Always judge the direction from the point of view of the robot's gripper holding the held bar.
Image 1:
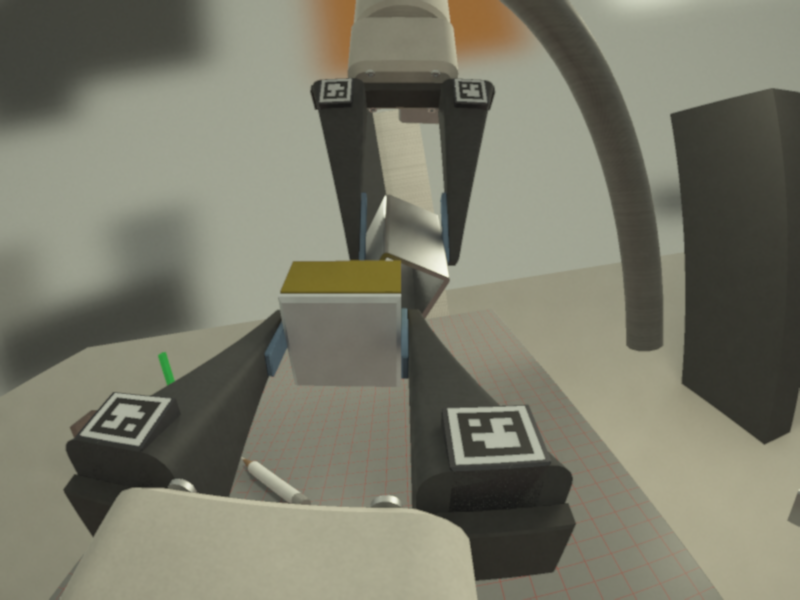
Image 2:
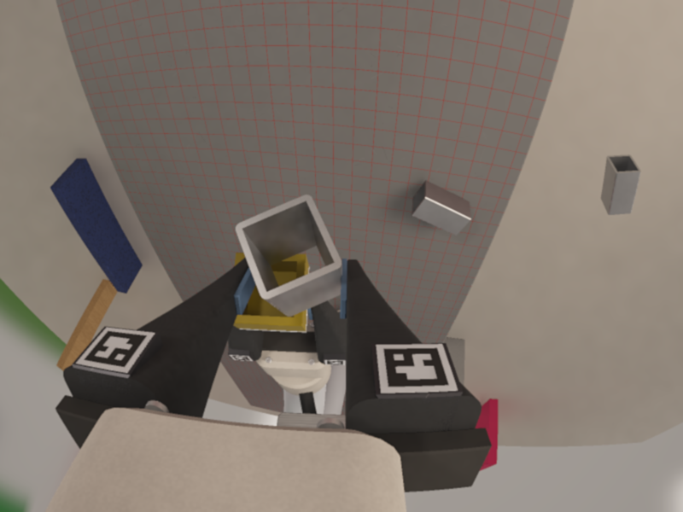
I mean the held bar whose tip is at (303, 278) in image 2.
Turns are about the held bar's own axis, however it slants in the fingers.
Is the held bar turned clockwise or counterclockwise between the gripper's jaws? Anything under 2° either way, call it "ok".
counterclockwise

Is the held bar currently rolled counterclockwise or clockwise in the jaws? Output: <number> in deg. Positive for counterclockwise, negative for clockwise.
25
